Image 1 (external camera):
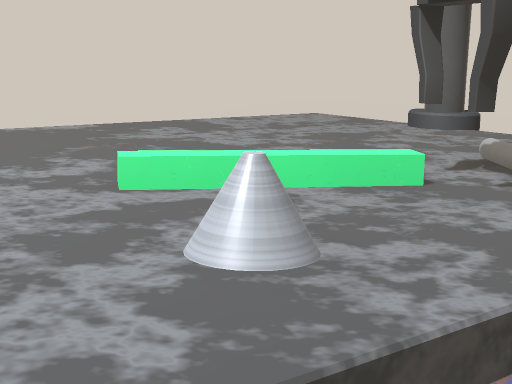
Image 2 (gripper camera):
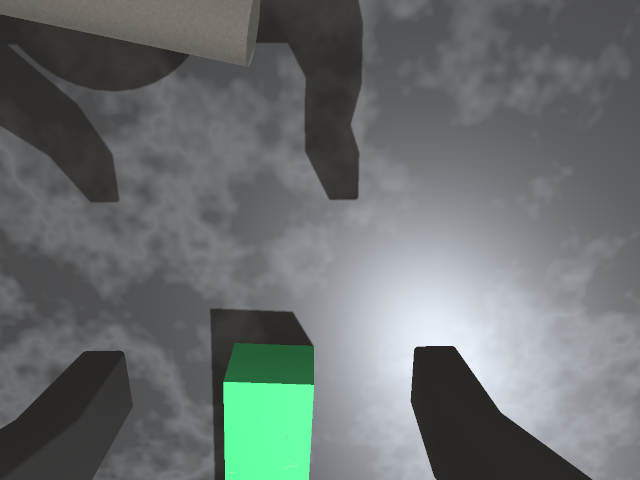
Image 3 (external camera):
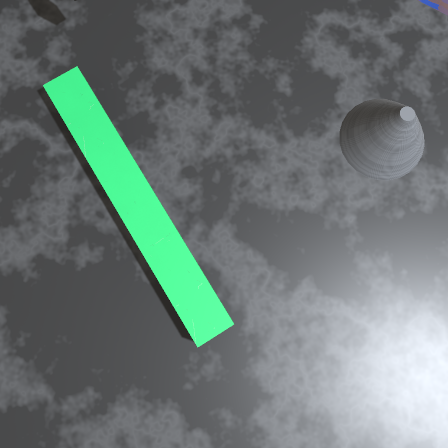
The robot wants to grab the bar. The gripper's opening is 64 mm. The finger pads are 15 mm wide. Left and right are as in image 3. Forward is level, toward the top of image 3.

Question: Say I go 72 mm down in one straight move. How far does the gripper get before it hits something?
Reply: About 55 mm
